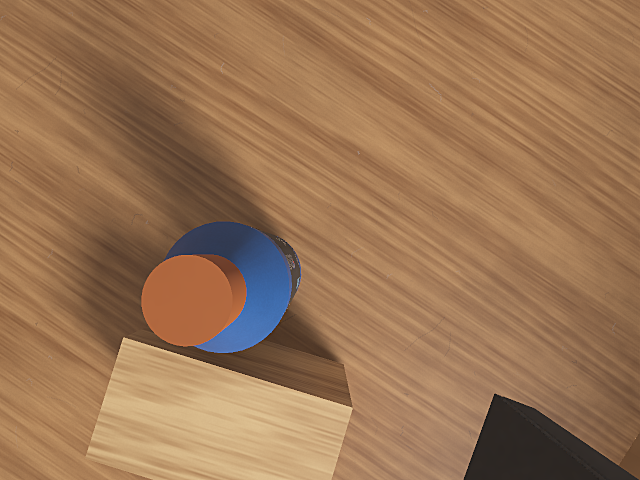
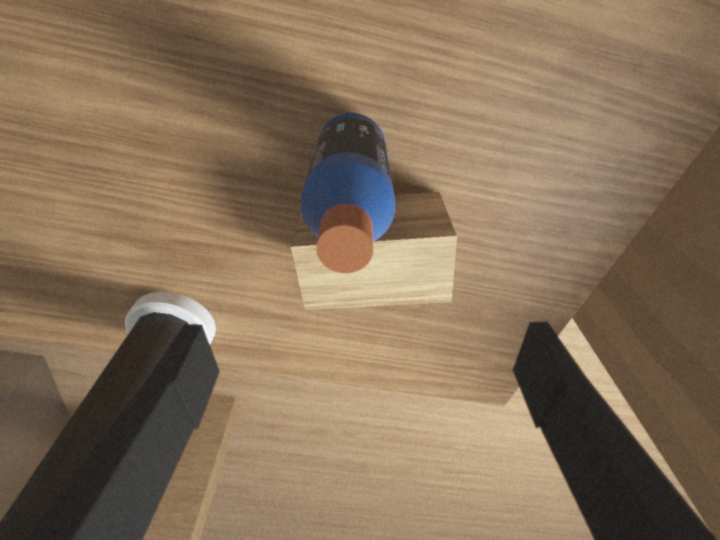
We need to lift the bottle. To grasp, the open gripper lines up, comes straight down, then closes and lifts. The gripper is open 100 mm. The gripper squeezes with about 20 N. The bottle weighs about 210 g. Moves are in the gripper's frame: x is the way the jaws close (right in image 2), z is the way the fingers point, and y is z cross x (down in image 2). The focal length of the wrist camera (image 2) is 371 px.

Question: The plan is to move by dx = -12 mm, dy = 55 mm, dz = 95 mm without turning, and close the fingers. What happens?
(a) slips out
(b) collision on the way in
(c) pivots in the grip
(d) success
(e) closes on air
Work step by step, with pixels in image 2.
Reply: Open fingertips: (265, 292) and (426, 291)
Their height above the table: 126 mm
Way in: clear.
Between the pads: nothing. They close 21 mm to the side of it.
Answer: e
